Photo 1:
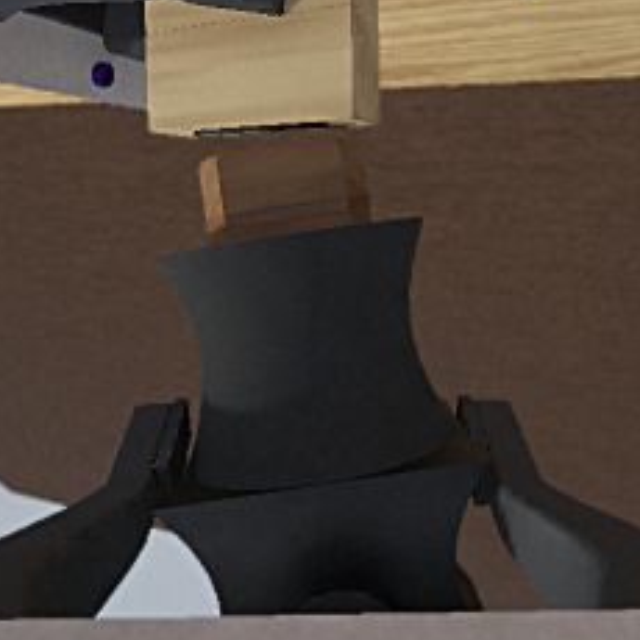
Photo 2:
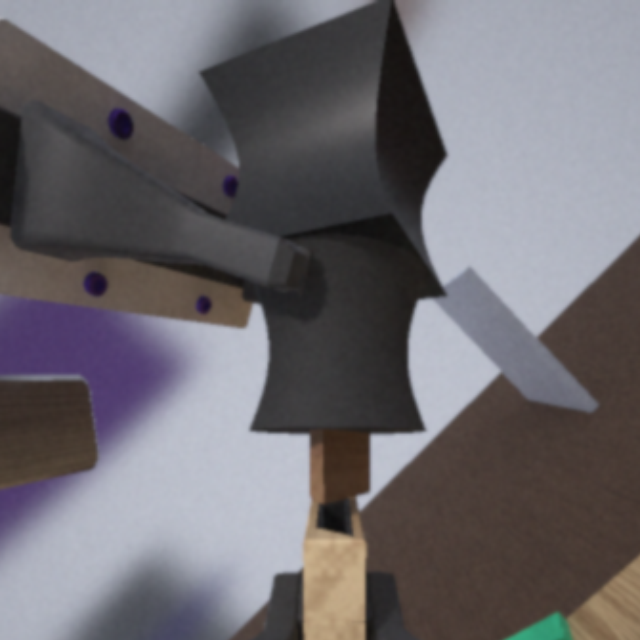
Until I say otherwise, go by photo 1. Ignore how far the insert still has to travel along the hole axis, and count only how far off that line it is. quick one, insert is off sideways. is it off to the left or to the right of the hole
to the right

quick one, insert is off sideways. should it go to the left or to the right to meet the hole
to the left

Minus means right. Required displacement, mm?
2 mm

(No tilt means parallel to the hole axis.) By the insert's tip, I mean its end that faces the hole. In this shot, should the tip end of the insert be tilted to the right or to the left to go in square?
It should be tilted to the right.

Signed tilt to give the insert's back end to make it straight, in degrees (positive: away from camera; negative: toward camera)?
+4.2°
